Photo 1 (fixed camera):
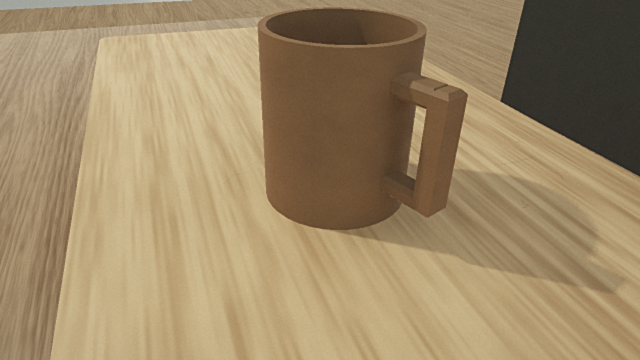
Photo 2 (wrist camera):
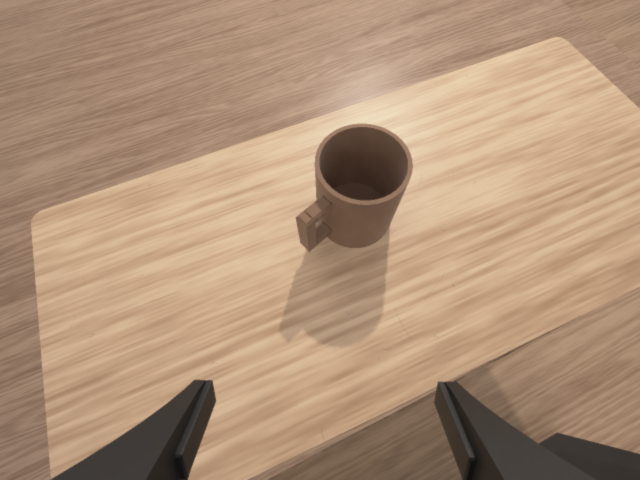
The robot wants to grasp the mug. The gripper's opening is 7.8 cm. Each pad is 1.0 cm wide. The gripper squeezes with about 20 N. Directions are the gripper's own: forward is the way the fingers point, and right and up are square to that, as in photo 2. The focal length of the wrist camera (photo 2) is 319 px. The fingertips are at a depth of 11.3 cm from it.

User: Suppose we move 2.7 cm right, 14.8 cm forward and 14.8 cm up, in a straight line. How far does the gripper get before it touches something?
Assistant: All the way
